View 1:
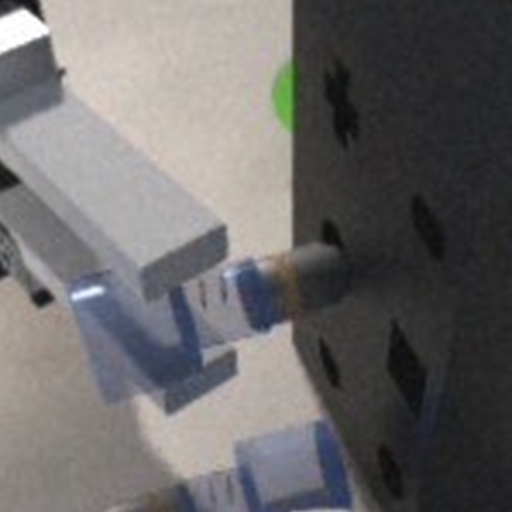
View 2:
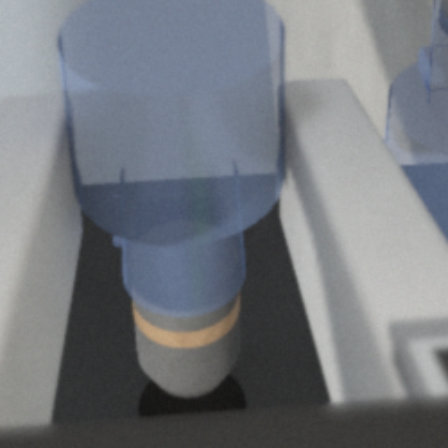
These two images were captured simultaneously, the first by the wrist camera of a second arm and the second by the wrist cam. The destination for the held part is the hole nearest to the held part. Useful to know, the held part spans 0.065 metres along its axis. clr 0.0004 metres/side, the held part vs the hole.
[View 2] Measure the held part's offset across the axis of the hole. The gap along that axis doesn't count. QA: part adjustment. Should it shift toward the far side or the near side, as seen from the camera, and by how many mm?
Near side, 6.7 mm
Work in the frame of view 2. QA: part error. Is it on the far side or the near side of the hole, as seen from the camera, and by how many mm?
Far side, 6.7 mm
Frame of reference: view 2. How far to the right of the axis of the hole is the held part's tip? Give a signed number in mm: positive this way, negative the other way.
-0.1
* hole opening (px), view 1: [334, 252]
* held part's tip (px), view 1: [342, 270]
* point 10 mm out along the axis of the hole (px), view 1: [297, 263]
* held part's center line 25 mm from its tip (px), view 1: [247, 297]
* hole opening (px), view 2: [192, 405]
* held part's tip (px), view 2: [189, 369]
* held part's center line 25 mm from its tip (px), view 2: [183, 257]
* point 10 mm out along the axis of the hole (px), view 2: [189, 362]
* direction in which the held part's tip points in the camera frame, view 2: [0.01, 0.84, 0.54]
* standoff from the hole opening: 0.7 mm
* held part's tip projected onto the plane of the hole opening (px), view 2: [189, 372]
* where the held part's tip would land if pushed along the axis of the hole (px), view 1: [345, 269]
